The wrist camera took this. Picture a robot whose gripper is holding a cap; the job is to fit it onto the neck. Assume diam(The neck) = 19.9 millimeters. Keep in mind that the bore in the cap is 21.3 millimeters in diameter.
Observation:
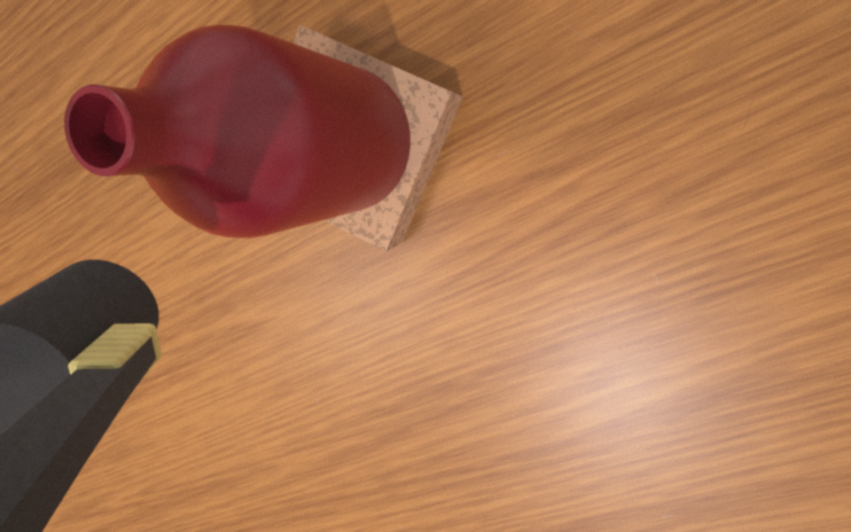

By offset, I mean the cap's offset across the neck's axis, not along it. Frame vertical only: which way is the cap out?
Toward the bottom
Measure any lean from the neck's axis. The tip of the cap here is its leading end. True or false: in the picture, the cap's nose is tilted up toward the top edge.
True
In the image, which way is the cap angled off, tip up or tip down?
Tip up
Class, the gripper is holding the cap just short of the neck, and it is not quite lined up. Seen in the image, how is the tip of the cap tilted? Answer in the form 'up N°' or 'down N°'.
up 11°
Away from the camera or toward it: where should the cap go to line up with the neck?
Toward it
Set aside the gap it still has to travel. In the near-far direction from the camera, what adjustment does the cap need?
Move it nearer the camera.
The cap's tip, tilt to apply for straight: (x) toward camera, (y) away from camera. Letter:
x
